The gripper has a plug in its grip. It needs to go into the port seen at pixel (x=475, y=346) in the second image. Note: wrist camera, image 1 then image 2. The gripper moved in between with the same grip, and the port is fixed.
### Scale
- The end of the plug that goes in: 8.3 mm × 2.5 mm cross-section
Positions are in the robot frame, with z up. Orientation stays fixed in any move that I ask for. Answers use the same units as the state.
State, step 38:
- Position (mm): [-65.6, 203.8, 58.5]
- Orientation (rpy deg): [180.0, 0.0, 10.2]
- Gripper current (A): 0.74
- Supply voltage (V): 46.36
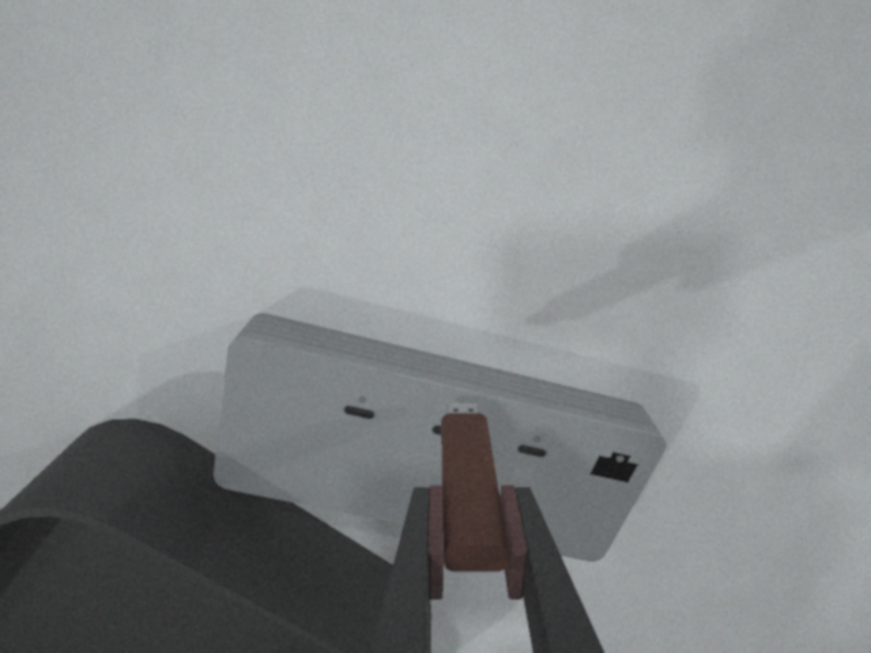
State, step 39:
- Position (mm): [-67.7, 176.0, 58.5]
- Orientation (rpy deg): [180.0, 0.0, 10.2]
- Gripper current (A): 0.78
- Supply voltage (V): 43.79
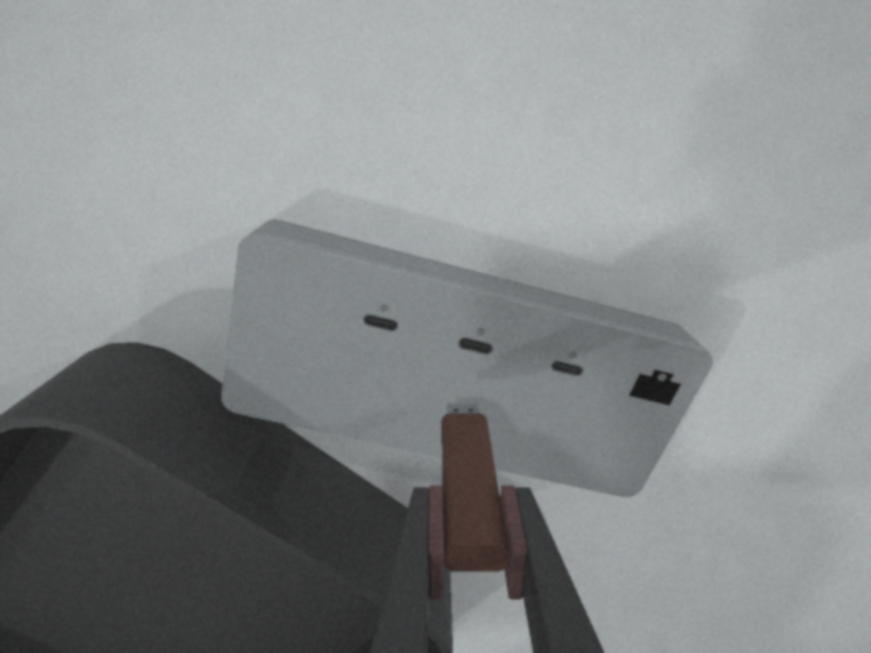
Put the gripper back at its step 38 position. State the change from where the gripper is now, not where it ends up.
[2.1, 27.8, 0.0]
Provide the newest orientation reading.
[180.0, 0.0, 10.2]
